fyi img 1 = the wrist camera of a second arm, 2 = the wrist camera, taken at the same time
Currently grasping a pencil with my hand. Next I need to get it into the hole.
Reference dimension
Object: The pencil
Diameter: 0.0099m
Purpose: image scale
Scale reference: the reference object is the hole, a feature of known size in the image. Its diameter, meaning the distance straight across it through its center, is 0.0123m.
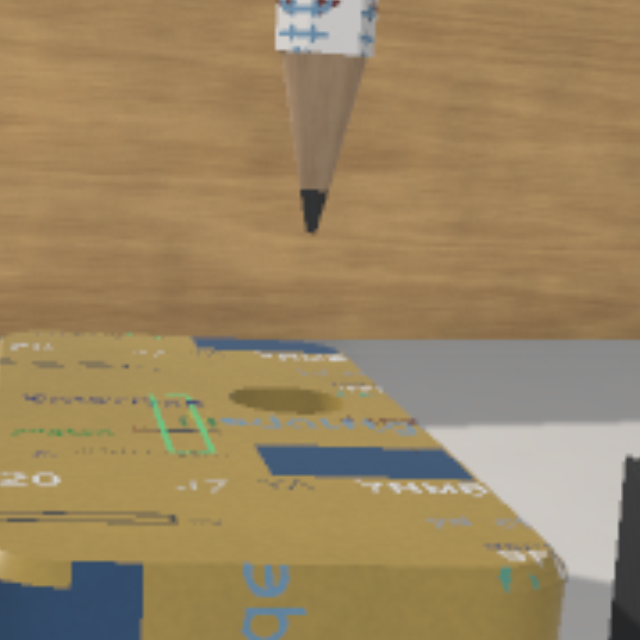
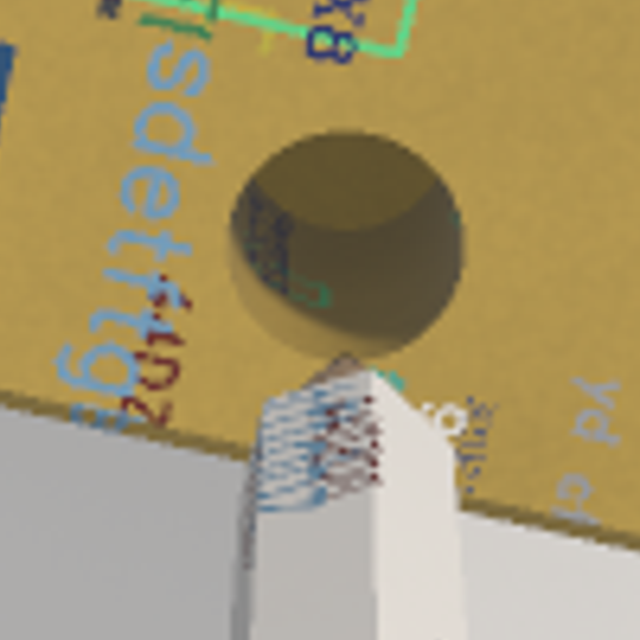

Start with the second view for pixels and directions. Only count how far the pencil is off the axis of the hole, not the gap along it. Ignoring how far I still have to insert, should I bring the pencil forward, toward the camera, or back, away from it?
I should bring it forward.

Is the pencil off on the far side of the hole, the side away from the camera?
Yes
